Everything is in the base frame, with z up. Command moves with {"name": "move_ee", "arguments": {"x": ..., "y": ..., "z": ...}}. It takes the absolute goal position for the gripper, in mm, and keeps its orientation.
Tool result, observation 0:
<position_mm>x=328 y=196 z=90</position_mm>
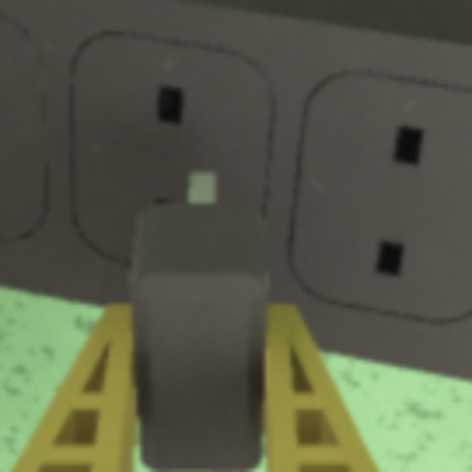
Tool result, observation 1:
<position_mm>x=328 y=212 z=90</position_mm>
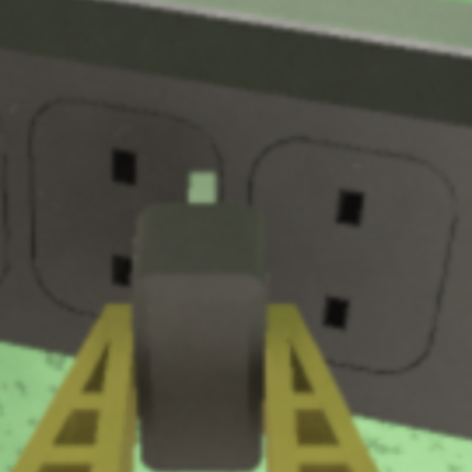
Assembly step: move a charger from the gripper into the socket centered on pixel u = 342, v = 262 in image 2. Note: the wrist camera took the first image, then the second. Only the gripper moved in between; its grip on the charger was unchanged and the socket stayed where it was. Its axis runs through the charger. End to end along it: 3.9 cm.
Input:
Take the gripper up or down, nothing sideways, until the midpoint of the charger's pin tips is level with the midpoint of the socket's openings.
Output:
{"name": "move_ee", "arguments": {"x": 328, "y": 212, "z": 78}}
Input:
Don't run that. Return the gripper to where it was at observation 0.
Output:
{"name": "move_ee", "arguments": {"x": 328, "y": 196, "z": 90}}
